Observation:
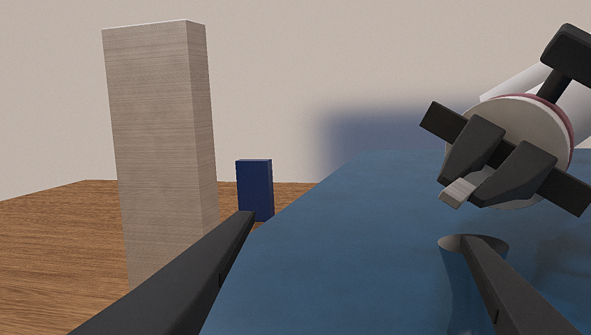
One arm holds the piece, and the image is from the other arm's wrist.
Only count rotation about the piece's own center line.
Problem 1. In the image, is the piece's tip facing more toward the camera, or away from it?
toward
